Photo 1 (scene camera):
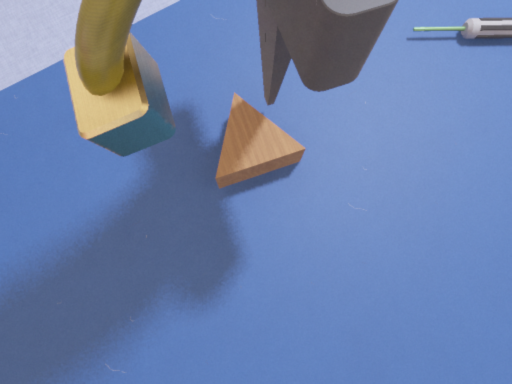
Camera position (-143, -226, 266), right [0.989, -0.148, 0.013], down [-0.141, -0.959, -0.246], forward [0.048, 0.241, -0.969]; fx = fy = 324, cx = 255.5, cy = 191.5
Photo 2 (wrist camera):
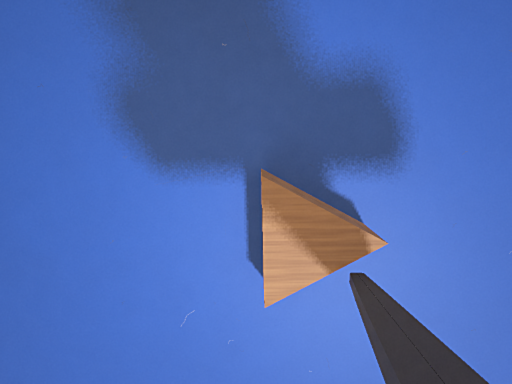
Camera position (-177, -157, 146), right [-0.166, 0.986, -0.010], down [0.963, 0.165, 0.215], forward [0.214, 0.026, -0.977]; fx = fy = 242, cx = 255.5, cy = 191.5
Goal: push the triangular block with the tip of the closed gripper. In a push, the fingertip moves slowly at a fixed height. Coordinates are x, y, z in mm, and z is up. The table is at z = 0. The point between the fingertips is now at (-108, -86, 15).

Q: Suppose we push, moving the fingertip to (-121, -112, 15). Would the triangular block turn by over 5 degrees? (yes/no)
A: no

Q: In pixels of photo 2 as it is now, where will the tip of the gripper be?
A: (317, 249)

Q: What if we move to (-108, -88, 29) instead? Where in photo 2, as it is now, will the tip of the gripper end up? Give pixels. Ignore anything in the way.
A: (363, 290)

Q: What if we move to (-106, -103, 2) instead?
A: (321, 263)
